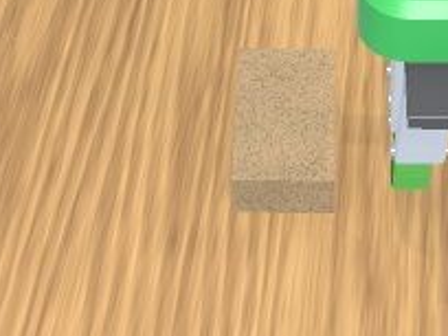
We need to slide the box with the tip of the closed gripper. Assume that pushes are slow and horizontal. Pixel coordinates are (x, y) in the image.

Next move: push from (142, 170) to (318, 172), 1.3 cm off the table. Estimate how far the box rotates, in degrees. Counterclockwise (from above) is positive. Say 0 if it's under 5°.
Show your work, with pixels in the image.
In the image, it goes mostly right.
The center of mass is at (285, 128).
The push's line passes below the center of mass.
Pushing right, below the center of mass, turns it counterclockwise.
Answer: 47
